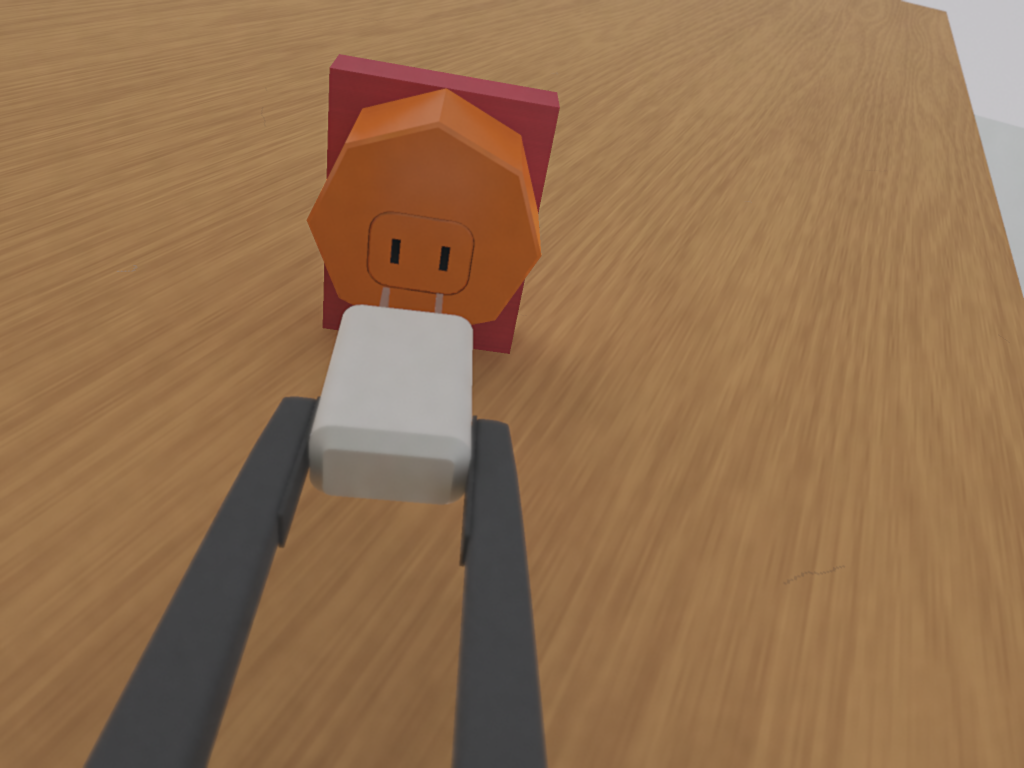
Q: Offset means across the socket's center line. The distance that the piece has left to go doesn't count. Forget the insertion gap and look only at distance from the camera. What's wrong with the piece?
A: Too far from the camera.
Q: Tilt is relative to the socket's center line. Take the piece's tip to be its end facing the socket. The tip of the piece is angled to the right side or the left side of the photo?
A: It is angled to the left side.
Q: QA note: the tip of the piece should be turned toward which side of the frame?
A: Right
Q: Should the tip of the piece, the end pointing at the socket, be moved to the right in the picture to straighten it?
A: Yes
